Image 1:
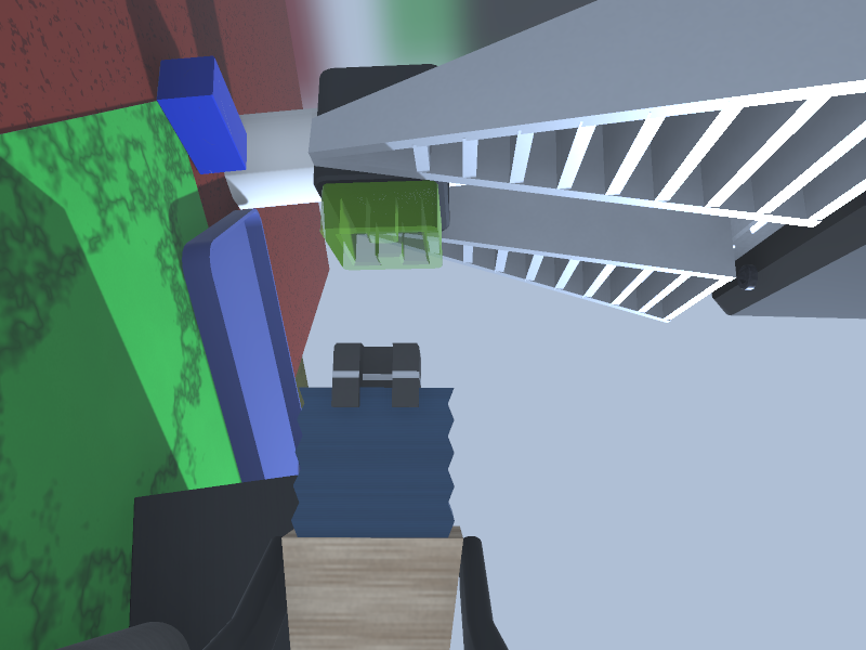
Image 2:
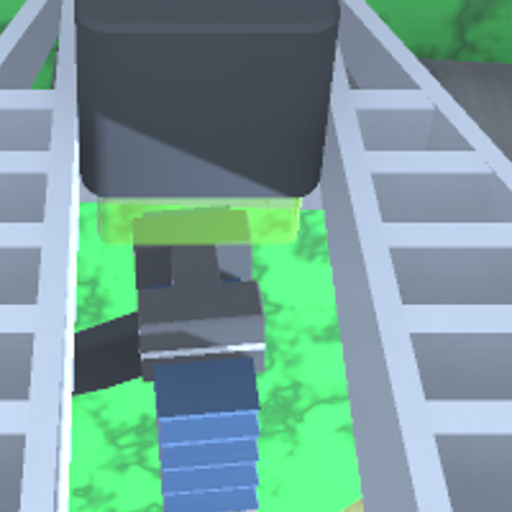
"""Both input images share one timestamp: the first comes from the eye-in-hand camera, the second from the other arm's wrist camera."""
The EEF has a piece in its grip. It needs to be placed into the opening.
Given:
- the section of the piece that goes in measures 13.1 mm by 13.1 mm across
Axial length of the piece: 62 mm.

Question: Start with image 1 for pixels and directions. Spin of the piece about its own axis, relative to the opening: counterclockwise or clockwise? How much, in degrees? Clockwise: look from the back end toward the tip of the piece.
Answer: clockwise, 3°

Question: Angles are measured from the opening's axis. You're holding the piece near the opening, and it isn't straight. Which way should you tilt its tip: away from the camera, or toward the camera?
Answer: away

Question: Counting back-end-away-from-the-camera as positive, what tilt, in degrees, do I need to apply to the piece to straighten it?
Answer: -3 degrees

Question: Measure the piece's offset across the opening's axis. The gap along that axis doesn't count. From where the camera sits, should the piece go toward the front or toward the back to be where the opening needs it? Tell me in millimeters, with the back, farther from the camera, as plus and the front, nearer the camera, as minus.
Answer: -0.8 mm

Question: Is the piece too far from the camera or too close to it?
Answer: Too far from the camera, by 0.8 mm.

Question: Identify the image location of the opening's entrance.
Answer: x=386, y=250

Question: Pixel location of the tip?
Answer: x=380, y=349

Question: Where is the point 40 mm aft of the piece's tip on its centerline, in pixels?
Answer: x=374, y=611

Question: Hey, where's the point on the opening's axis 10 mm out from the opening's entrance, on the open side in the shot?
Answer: x=384, y=305

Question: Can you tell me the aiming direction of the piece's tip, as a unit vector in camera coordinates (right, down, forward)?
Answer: [0.00, -0.98, 0.20]

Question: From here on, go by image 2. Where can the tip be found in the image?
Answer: x=195, y=264

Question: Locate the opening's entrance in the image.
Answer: x=193, y=160

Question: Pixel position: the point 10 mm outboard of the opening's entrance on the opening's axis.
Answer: x=190, y=225

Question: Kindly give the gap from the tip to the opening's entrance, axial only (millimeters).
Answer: 17.3 mm

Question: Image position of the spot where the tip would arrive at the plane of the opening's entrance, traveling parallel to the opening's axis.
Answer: x=200, y=155

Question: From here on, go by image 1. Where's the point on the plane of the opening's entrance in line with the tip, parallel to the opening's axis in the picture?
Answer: x=383, y=252

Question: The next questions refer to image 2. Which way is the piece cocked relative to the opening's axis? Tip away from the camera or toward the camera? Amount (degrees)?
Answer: toward, 1°

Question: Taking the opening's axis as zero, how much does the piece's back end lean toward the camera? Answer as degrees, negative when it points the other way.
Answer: -1
